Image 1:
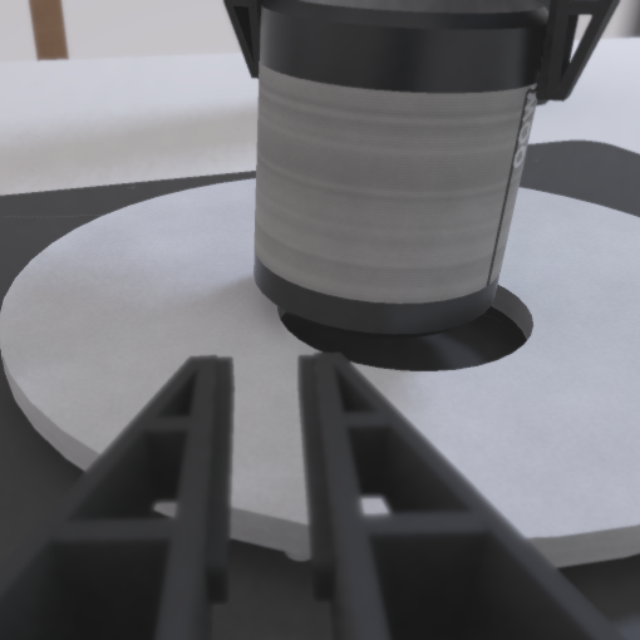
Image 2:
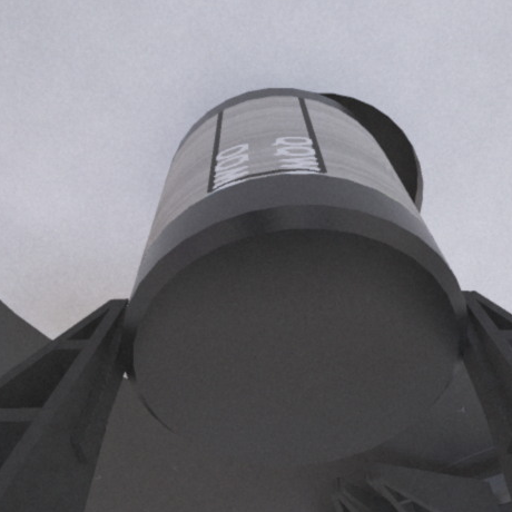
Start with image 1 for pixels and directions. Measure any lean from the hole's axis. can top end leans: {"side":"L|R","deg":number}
{"side":"R","deg":2}

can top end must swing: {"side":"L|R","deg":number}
{"side":"L","deg":2}

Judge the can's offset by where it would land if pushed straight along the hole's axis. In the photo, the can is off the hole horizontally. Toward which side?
The left side

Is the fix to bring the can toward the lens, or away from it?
Toward the lens, 6 mm.

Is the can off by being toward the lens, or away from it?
Away from the lens, 6 mm.
